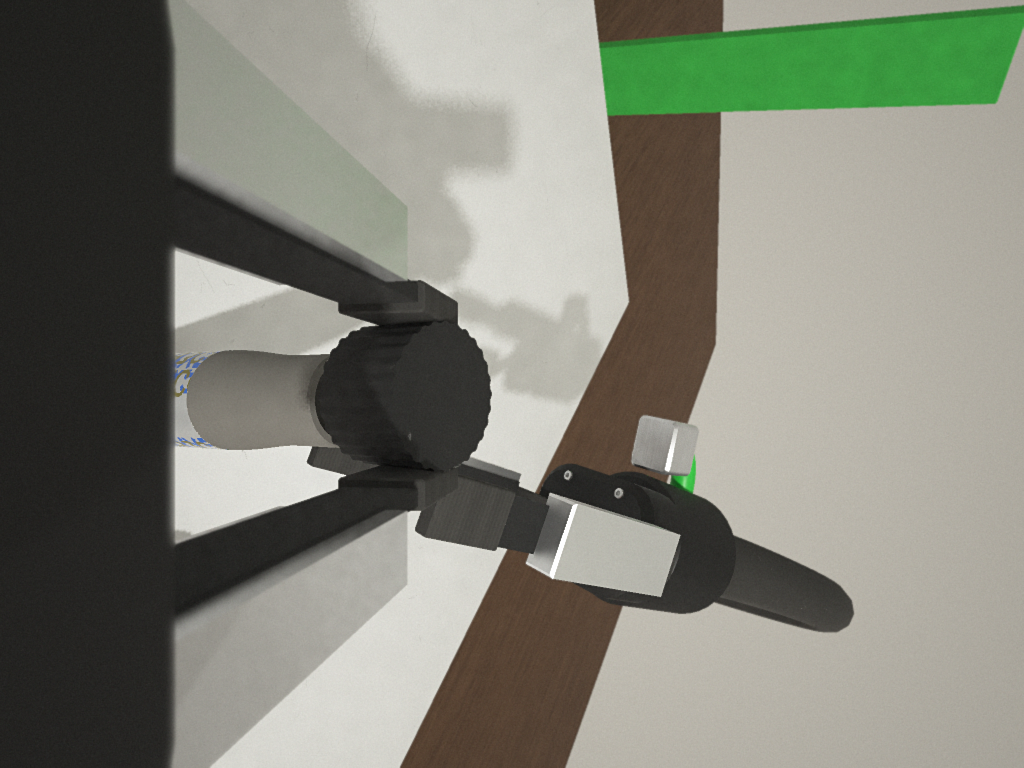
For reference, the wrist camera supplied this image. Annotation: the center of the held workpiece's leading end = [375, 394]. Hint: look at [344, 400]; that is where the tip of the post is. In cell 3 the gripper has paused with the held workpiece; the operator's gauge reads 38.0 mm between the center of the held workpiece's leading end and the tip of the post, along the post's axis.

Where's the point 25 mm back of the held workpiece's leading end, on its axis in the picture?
[444, 396]
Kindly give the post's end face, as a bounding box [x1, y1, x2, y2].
[309, 355, 374, 445]
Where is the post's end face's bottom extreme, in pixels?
[344, 445]
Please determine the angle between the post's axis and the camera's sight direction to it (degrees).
46.5°
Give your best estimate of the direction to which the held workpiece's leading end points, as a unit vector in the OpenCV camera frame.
[-0.82, -0.02, 0.58]
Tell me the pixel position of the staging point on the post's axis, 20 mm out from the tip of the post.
[389, 400]
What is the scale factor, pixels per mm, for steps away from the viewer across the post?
2.1
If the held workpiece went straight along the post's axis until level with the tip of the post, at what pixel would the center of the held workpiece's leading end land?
[278, 394]
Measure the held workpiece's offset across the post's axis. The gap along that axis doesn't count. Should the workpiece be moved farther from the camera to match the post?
Yes
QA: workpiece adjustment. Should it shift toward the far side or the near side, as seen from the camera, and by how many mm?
Far side, 28 mm
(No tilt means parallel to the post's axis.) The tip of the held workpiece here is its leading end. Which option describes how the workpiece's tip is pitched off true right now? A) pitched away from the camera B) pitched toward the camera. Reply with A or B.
A
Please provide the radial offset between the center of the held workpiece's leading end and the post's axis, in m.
0.028 m
